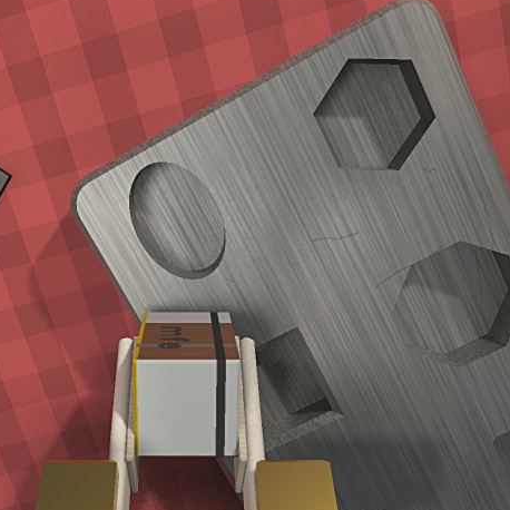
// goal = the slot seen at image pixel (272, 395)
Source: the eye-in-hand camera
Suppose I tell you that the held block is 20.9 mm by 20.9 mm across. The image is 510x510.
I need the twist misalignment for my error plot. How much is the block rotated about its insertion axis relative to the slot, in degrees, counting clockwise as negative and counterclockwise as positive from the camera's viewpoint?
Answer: -29°
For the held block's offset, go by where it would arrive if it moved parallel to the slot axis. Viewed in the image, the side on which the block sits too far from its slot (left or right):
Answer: Left
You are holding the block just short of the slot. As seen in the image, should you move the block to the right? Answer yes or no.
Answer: Yes
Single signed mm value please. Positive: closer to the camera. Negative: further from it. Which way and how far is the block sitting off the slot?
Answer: 16
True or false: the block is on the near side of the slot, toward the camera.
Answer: True
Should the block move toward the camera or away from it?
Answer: away
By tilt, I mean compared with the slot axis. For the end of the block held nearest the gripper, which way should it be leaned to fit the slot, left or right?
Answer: left
